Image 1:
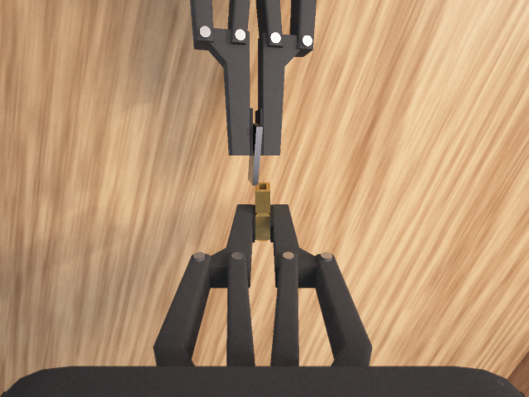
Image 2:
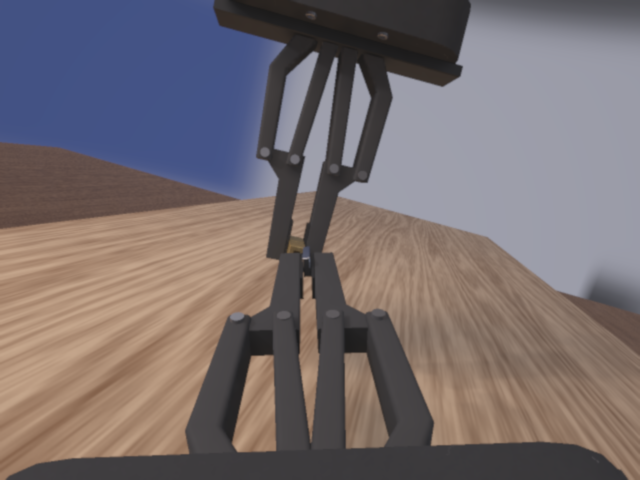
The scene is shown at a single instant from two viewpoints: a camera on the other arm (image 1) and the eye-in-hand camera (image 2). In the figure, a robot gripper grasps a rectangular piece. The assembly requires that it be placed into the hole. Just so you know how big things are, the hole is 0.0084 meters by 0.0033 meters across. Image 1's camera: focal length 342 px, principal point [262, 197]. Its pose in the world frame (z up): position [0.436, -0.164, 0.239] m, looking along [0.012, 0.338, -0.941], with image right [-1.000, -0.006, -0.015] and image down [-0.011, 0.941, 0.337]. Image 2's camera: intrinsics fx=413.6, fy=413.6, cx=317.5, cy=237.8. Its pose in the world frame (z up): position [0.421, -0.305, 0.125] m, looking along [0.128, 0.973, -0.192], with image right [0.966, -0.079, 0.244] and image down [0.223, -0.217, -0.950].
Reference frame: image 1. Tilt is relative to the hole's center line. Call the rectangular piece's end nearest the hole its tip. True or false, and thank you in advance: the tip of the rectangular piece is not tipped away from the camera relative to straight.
False
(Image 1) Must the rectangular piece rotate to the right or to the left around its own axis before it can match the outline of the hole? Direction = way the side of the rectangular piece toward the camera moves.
left
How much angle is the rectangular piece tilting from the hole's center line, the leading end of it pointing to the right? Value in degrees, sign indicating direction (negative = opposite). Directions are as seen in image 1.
-4.6
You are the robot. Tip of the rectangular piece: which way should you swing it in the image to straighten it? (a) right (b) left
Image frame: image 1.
a
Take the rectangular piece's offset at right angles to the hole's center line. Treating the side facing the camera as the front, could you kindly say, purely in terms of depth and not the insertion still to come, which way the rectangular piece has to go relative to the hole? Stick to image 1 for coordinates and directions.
Toward the back
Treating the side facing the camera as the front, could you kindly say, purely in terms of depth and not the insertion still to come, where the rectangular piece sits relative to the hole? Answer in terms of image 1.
In front of it
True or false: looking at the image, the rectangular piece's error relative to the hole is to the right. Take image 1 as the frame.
False
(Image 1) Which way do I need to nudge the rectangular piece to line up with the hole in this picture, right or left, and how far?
Right, 5 mm
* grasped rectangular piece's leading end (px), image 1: [252, 182]
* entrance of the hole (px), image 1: [262, 186]
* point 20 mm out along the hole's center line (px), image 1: [262, 147]
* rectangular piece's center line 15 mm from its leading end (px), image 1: [254, 153]
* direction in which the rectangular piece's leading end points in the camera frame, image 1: [-0.08, 0.92, 0.39]
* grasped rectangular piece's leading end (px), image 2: [307, 254]
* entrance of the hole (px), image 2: [295, 259]
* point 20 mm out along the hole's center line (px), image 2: [296, 269]
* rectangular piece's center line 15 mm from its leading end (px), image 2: [307, 261]
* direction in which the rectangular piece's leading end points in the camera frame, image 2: [-0.02, -0.14, 0.99]
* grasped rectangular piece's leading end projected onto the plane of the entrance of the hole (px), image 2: [306, 253]
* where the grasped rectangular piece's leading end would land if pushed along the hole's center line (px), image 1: [252, 189]
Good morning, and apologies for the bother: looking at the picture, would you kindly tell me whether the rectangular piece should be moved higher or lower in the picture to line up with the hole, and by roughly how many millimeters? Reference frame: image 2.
Lower, by 3 mm
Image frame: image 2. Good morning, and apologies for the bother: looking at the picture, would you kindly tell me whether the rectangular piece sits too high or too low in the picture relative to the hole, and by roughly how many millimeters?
Too high, by 3 mm
